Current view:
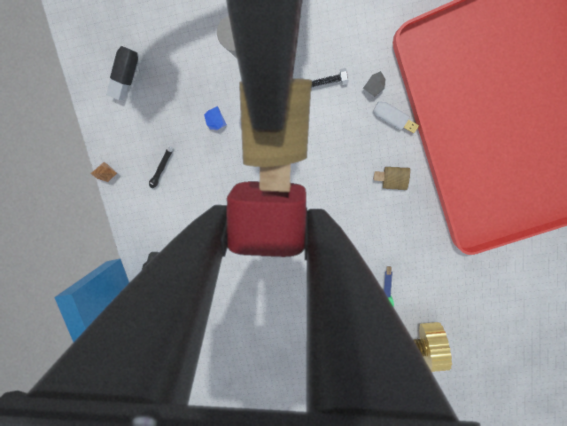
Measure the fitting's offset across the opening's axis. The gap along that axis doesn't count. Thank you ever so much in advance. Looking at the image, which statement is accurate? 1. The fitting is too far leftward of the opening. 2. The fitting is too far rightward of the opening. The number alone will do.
1
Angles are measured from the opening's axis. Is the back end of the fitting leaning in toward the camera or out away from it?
toward
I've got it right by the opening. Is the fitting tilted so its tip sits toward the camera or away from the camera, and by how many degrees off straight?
Tip away from the camera, 7°
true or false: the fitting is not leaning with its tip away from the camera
false
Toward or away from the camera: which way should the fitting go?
Away from the camera
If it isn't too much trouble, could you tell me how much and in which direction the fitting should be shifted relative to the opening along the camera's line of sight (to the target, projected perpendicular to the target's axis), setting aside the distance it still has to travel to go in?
8.2 mm away from the camera
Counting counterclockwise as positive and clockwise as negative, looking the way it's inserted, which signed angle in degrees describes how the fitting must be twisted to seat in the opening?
-28°
